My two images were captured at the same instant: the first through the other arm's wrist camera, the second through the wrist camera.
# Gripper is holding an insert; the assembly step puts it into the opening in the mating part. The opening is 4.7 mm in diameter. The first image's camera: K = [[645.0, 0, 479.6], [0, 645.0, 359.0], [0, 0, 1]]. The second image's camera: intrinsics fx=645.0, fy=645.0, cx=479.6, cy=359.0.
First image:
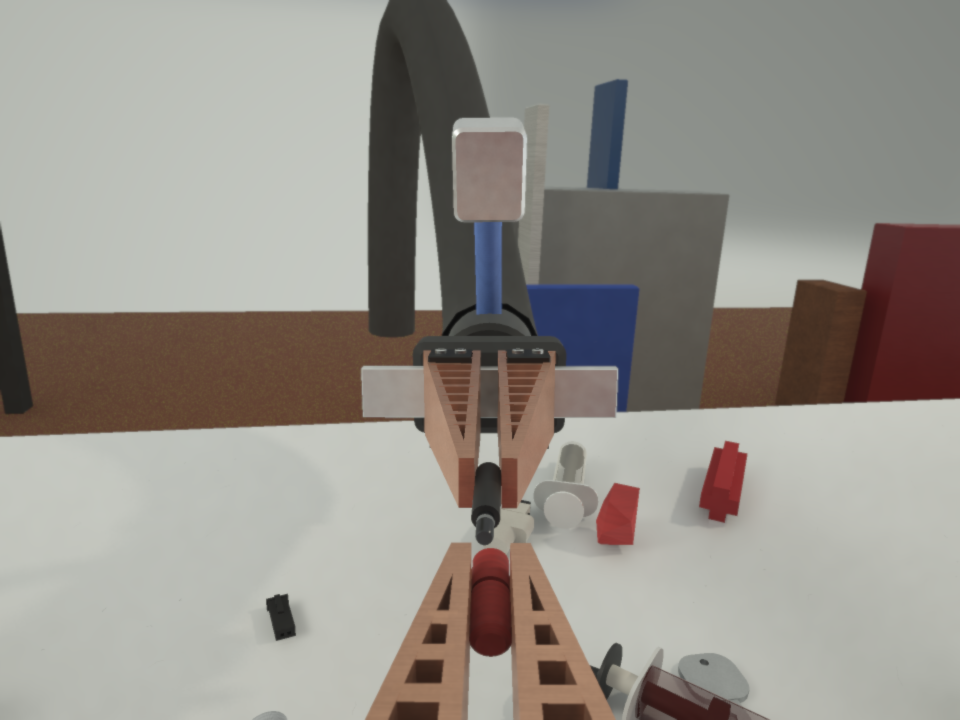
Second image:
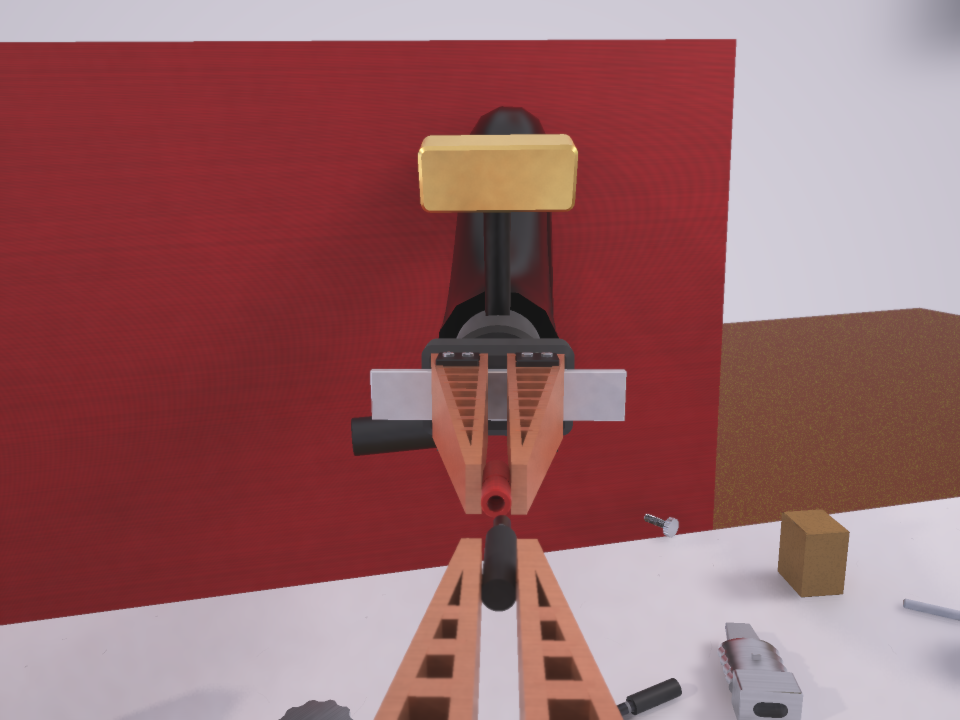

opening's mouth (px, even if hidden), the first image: (490, 562)
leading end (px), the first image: (484, 538)
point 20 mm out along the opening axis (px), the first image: (490, 510)
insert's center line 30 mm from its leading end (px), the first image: (488, 476)
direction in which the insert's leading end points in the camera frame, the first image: [-0.04, 0.31, -0.95]
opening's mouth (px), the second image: (496, 503)
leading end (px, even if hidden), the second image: (502, 521)
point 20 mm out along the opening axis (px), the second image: (495, 539)
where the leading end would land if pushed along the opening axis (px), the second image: (501, 506)
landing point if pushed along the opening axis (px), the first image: (483, 564)
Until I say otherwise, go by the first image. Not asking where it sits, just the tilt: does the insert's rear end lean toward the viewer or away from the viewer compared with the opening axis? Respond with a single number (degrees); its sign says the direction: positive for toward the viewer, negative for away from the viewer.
-2
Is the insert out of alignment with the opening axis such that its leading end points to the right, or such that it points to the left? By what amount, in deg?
left, 2°
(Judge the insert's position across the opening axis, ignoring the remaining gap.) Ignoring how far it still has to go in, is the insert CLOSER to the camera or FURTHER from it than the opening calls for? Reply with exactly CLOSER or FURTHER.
FURTHER
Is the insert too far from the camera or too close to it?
Too far from the camera, by 1 mm.
